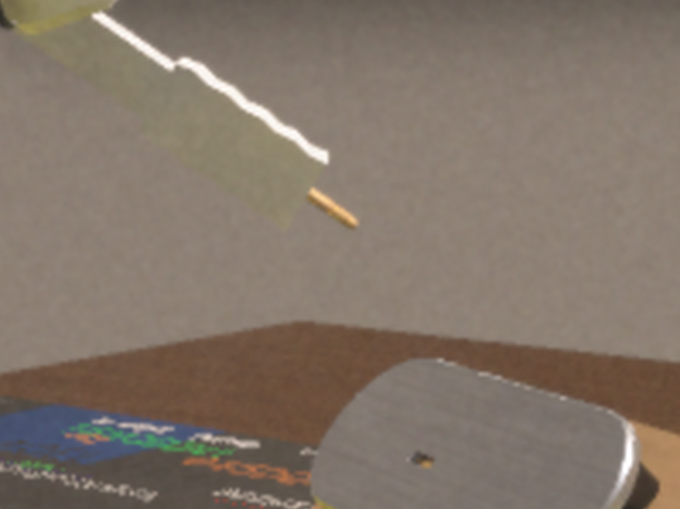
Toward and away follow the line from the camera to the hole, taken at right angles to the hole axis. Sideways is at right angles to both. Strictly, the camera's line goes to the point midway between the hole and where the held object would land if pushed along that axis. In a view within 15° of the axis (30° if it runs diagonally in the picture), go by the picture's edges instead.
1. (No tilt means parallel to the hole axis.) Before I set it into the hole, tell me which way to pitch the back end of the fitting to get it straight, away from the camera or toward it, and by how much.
Toward the camera by 18°

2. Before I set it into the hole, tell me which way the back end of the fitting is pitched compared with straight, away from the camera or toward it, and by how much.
Away from the camera by 18°

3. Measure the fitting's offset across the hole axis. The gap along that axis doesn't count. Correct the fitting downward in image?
Yes

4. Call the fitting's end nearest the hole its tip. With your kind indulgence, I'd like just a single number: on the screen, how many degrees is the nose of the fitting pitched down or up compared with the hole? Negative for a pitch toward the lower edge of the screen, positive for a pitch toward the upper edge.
+11°

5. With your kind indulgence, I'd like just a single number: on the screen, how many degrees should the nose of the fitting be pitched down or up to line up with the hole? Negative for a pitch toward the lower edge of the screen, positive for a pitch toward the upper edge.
-11°
